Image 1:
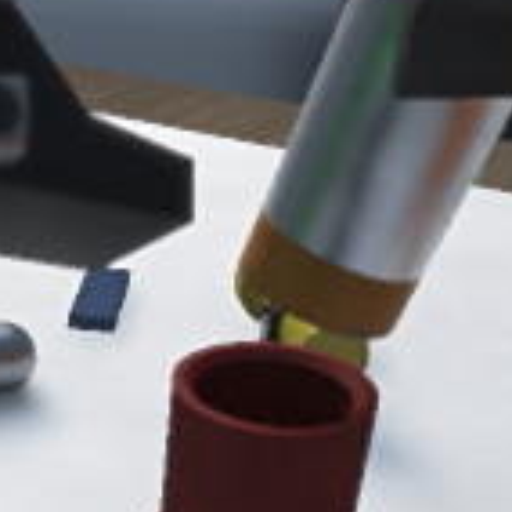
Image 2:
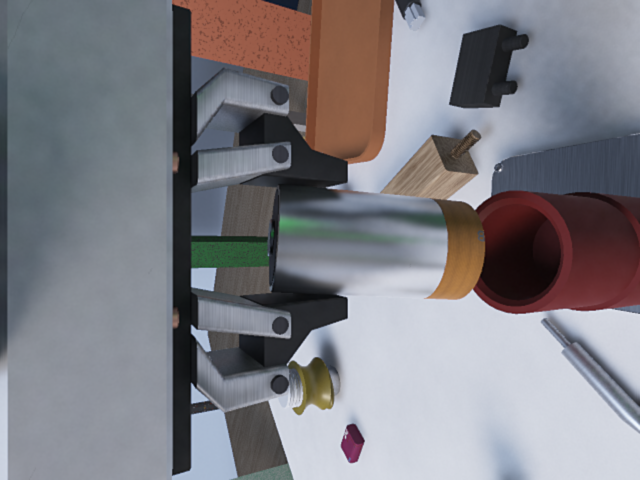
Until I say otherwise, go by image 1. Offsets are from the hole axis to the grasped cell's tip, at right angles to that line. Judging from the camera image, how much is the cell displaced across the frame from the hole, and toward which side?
5.3 mm toward the right
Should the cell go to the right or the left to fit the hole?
It should go to the left.
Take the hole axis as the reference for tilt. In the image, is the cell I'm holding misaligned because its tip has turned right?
No
